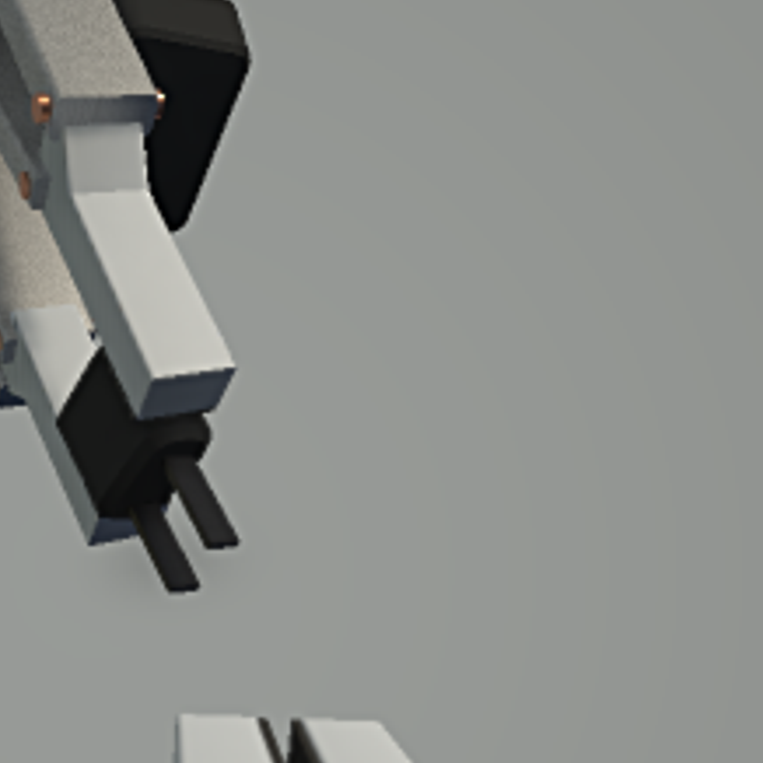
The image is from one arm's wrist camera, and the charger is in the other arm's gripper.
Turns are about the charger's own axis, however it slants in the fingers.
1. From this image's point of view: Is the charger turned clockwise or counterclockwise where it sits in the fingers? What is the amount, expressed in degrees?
14.8° clockwise

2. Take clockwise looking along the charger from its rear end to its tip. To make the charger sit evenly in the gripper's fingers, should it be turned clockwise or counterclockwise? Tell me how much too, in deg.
14.8° clockwise

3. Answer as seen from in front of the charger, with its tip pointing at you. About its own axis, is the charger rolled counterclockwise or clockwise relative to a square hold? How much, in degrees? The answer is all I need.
14.8° clockwise

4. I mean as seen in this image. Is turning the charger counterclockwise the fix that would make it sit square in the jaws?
yes
